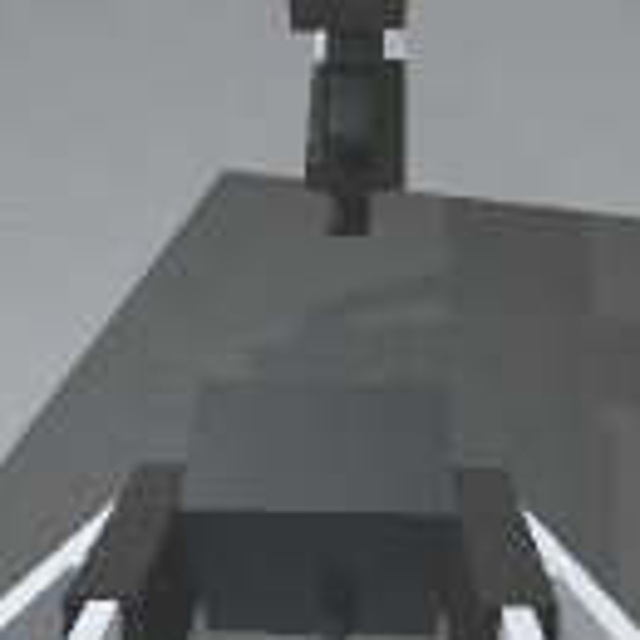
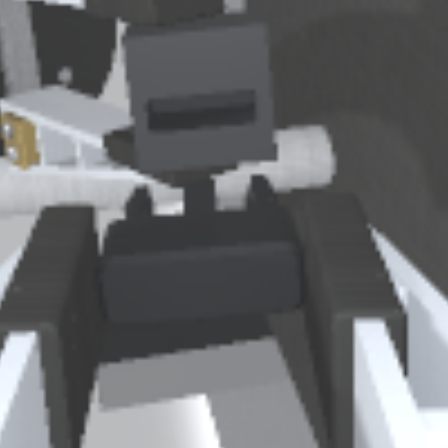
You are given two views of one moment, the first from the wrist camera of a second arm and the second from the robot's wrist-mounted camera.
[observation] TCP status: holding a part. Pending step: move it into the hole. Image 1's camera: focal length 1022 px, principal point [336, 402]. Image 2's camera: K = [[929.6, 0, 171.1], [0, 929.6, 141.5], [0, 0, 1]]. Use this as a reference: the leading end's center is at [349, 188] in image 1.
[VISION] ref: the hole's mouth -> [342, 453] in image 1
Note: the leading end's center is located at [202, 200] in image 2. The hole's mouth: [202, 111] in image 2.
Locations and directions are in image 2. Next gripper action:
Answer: It's lined up and straight, so guide it straight in.
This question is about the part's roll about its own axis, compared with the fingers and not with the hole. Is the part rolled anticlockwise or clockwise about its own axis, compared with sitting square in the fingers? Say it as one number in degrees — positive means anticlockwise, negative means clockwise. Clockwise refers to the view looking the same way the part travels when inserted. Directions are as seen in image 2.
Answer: 3
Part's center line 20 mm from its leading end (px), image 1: [351, 117]
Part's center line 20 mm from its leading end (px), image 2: [201, 250]
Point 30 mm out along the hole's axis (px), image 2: [202, 152]
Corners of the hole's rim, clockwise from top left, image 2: [145, 99], [255, 88], [258, 122], [149, 133]
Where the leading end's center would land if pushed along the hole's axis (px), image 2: [202, 111]
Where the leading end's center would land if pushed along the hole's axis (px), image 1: [343, 453]
